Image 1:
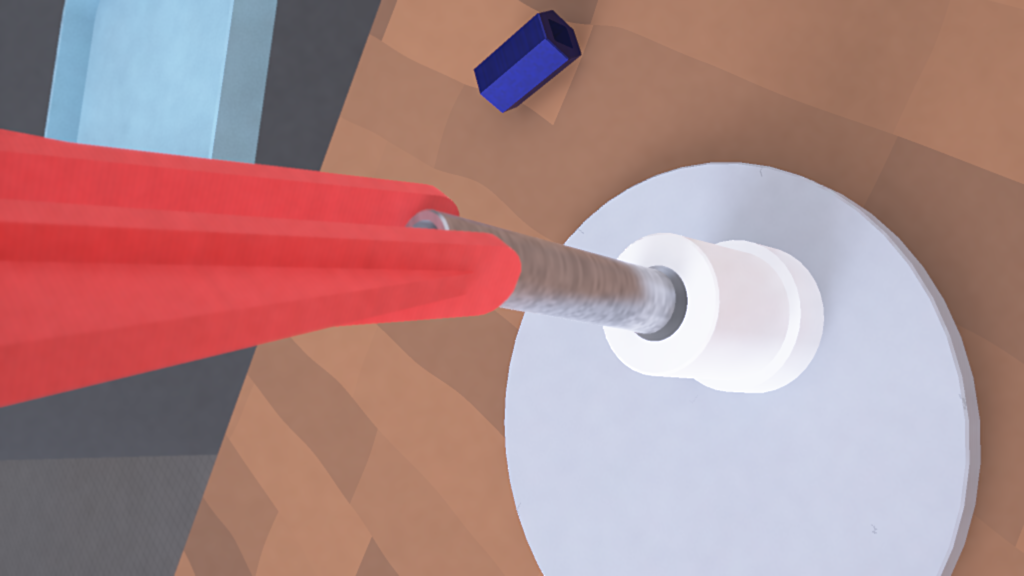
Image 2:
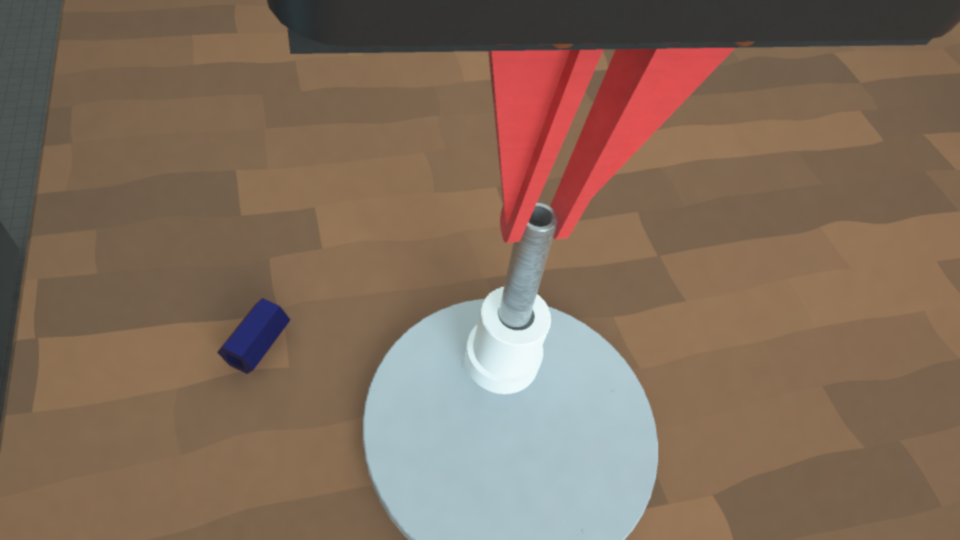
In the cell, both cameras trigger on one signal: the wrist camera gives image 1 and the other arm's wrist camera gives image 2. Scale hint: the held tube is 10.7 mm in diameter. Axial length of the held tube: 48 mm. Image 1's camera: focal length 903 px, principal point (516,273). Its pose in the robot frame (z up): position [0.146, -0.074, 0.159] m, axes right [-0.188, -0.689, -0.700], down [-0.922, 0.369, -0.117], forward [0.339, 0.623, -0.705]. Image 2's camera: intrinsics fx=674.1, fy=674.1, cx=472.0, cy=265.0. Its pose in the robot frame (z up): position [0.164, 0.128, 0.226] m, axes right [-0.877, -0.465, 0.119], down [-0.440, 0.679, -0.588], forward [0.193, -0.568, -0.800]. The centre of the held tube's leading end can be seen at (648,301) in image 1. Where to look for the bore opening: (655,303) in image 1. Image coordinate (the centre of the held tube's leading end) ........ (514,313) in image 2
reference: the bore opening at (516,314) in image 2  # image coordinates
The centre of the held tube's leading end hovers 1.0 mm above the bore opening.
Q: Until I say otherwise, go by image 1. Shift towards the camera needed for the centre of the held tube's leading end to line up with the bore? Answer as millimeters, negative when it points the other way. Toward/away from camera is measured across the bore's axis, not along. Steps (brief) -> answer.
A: Image 1: tip at (648,301), bore at (655,303)
Image 2: tip at (514,313), bore at (516,314)
Let g be the gap along the axis, d the offset away from image 1's camera, and s the offset downward in image 1
s ≈ -0.2 mm
In image 1 it looks 1.2 mm out along the axis: 0.59 g + 0.81 d = 1.2
In image 2 it looks 0.1 mm out along the axis: 0.56 g - 0.65 d - 0.52 s = 0.1
Solving: g = 0.9 mm, d = 0.8 mm
Final answer: 0.8

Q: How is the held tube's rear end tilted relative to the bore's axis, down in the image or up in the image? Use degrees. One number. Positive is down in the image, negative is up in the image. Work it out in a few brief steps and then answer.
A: Tip at (648,301)
20 mm back along its center line: (568,283)
If it were straight, that would be at (568,288)
The difference has a component of 5.2 px up in the image
At about 6.71 px/mm, that's 5.2 / 6.71 = 0.8 mm
Its rear end leans asin(0.8 / 20) = 2° that way, so its tip points down in the image
Final answer: -2

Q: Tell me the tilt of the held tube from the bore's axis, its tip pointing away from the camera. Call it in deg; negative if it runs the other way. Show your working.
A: If it were straight, the held tube would be seen about 37° from end-on
It's seen about 37° from end-on
Its rear end leans 37 - 37 = 0°
Final answer: 0
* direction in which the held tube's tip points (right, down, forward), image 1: [0.70, 0.16, 0.70]
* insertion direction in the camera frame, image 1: [0.70, 0.12, 0.70]
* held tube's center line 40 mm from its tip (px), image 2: (533,235)
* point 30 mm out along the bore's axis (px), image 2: (533,261)
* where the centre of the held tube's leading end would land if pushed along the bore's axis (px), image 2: (514,315)
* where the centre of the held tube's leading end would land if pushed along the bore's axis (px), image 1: (651,301)
